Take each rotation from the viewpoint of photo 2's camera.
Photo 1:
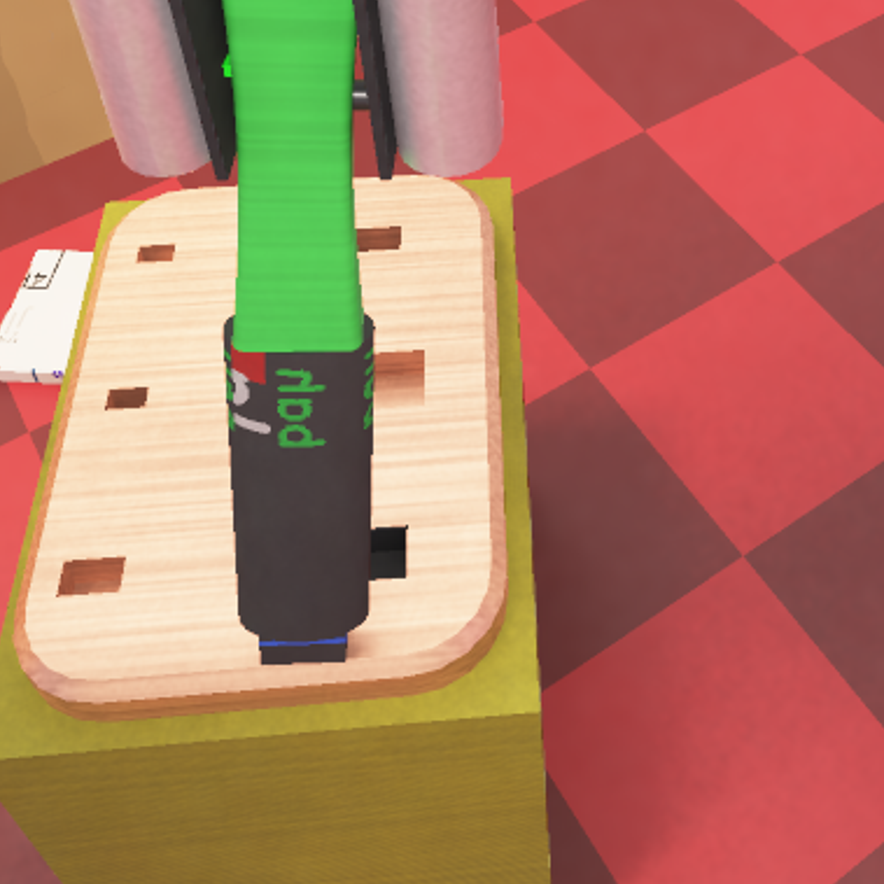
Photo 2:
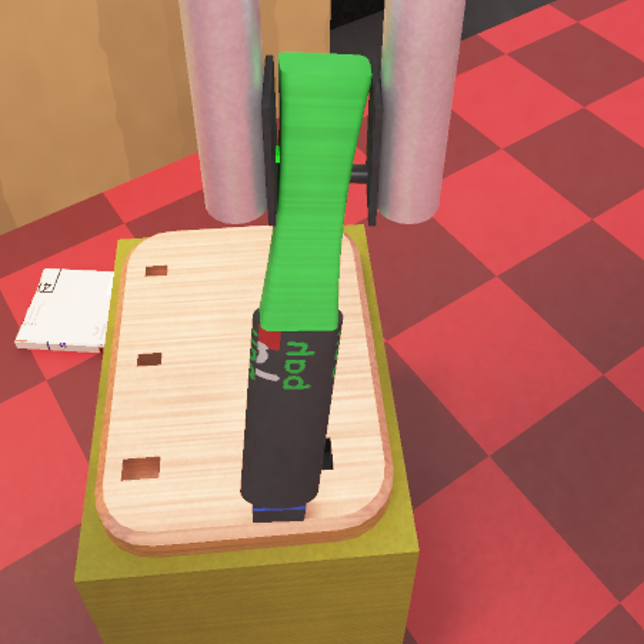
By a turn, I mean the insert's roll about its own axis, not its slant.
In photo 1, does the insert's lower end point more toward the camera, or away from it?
away
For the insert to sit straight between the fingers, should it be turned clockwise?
yes
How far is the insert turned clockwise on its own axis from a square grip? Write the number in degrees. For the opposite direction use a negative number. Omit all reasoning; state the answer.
-7
